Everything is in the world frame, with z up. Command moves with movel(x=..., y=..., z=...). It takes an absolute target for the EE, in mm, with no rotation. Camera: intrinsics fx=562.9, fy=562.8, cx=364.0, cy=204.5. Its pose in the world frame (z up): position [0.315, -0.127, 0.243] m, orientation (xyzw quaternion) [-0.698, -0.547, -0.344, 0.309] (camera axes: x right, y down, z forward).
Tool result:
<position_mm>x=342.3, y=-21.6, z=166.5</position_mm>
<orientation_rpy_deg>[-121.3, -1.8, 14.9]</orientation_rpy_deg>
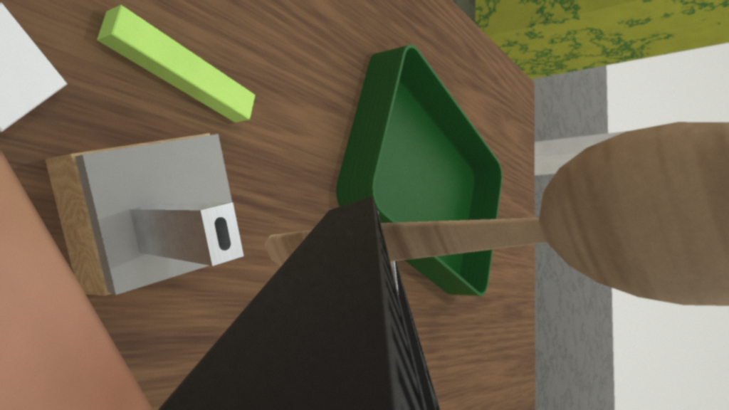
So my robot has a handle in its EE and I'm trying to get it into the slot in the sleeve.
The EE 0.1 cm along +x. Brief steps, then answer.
Now at x=342.3, y=-21.6, z=166.5
Move by x=1.0, y=0.0, z=0.0
x: 342.3 + 1.0 = 343.3
y: -21.6 + 0.0 = -21.6
z: 166.5 + 0.0 = 166.5
=> movel(x=343.3, y=-21.6, z=166.5)
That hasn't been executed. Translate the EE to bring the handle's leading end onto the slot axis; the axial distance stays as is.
movel(x=338.0, y=-21.9, z=166.4)
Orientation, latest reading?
[-121.3, -1.8, 14.9]
